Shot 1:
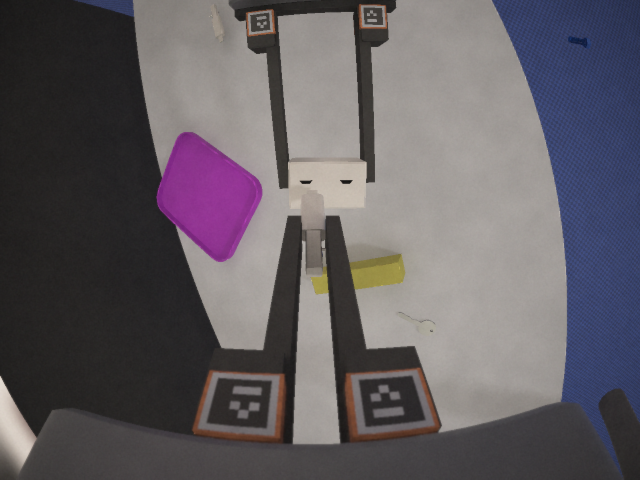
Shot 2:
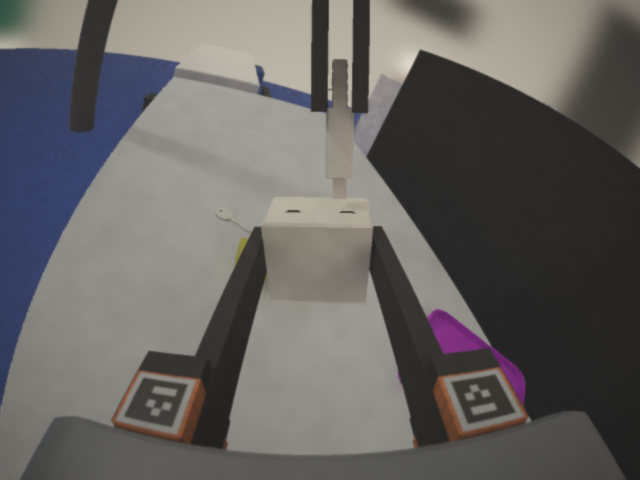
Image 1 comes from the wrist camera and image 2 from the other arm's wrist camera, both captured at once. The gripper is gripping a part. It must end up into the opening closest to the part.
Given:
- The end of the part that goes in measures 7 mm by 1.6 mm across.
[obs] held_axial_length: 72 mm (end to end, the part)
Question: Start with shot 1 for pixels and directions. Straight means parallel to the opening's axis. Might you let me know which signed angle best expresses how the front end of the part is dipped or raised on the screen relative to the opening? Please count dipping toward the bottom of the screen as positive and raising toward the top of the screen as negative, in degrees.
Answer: -22°

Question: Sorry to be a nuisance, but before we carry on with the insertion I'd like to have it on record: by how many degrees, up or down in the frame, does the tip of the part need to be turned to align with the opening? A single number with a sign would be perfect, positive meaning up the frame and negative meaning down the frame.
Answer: -22°

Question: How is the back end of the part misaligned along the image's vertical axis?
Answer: Tilted down

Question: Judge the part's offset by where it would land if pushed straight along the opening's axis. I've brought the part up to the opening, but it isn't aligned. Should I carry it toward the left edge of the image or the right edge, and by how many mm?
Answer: The left edge, 4 mm

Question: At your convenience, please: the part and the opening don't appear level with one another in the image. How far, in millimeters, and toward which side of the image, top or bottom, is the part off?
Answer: Toward the bottom, 5 mm

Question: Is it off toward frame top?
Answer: No
